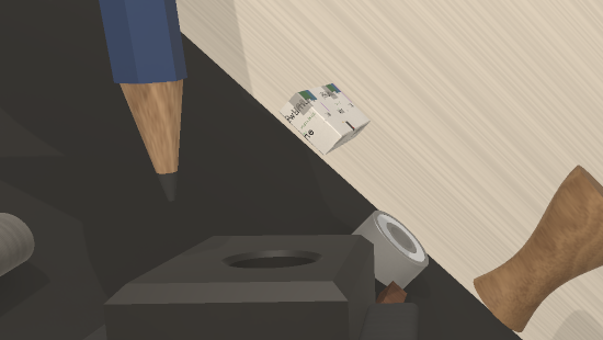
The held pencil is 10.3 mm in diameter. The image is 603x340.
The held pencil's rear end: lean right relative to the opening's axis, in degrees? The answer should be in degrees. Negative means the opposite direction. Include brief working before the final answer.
Leading end at [171, 200]
20 mm back along its center line: [149, 67]
If it were straight, that would be at [160, 67]
The difference has a component of 9.9 px left
At about 7.27 px/mm, that's 9.9 / 7.27 = 1.4 mm
Its rear end leans asin(1.4 / 20) = 4° that way, so its leading end points right
Answer: -4

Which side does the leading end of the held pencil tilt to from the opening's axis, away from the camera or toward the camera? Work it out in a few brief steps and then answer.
If it were straight, the held pencil would be seen about 84° from end-on
It's seen about 77° from end-on
Its rear end leans 84 - 77 = 7° toward the camera, so its leading end points away from the camera
Answer: Away

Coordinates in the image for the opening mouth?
[272, 258]

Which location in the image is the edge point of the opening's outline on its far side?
[269, 251]

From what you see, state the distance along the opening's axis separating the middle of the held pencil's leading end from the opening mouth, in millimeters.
9.7

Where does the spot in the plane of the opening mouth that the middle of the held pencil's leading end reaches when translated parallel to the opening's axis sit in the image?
[176, 261]
